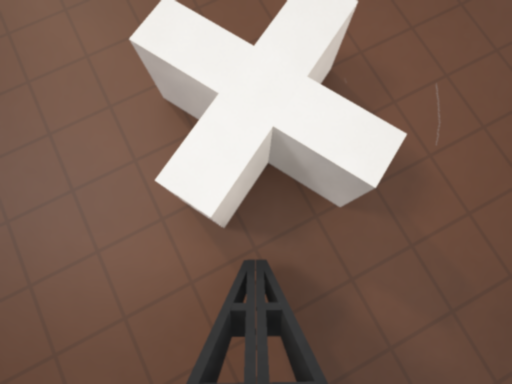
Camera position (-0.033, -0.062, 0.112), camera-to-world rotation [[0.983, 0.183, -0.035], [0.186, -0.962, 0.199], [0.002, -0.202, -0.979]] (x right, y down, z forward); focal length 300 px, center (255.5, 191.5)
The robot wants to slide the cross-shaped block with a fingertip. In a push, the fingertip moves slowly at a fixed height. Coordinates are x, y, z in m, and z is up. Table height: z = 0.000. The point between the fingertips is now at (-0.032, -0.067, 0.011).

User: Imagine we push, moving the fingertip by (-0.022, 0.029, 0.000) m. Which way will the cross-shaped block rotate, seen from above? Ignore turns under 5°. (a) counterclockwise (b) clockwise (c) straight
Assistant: b
